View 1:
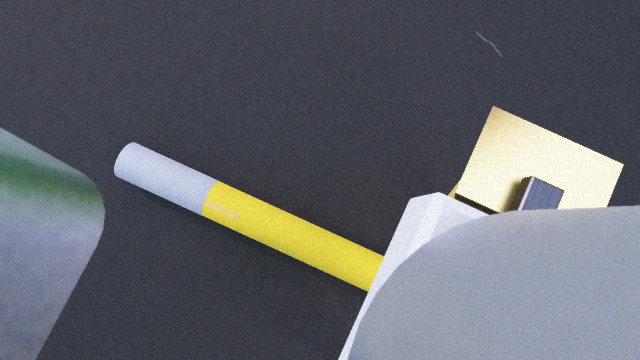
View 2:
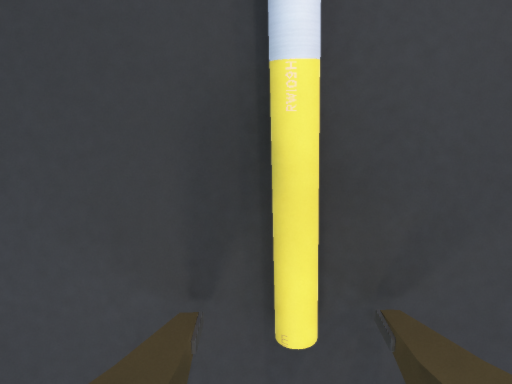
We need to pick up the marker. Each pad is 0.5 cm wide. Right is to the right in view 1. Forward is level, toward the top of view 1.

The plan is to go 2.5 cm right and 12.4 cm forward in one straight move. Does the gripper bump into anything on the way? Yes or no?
Yes
